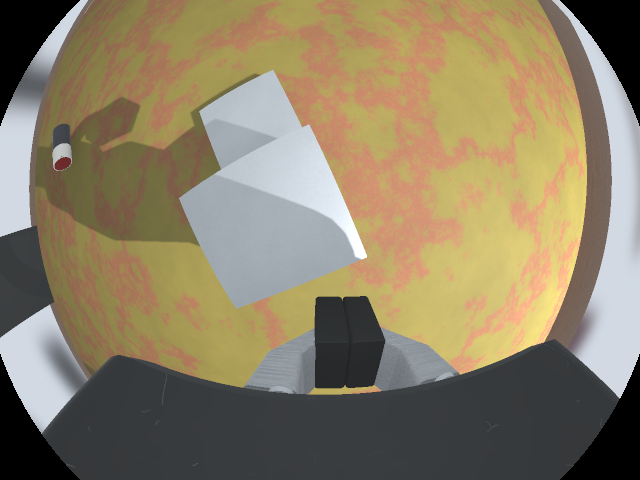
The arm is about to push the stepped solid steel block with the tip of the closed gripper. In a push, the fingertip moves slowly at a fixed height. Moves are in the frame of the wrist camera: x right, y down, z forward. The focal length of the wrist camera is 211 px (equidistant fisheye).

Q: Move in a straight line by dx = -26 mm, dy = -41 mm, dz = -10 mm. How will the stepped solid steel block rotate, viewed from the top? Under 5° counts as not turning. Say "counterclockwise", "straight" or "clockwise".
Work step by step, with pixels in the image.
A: The push goes from [340, 319] to [276, 227].
In the image, it goes mostly up.
The center of mass is at [274, 190]. Projected to the push's height, it's at [253, 191].
The push's line passes through the center of mass.
Pushing up, through the center of mass, slides it with almost no turn.
Answer: straight
